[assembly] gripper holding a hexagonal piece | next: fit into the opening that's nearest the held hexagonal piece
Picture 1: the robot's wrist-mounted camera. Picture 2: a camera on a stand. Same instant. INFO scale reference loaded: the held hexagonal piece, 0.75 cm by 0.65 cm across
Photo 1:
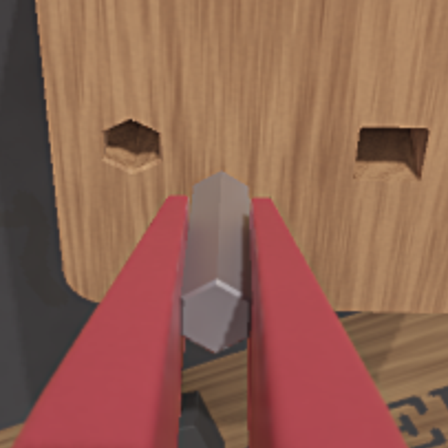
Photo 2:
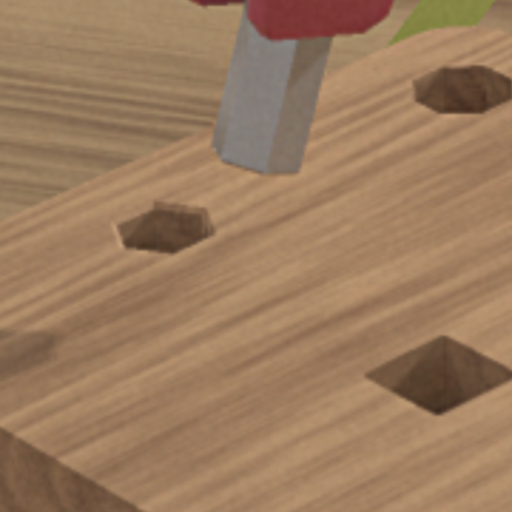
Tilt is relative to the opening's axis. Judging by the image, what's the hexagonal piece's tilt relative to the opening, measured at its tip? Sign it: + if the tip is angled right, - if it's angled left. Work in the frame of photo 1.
2°
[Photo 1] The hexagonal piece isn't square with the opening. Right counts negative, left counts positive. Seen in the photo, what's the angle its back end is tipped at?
2°
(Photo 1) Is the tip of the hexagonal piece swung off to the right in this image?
Yes.
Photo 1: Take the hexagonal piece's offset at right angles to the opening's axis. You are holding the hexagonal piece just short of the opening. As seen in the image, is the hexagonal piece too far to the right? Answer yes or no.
Yes
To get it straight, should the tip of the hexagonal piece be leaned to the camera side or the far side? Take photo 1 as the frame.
Lean it 21° to the camera side.
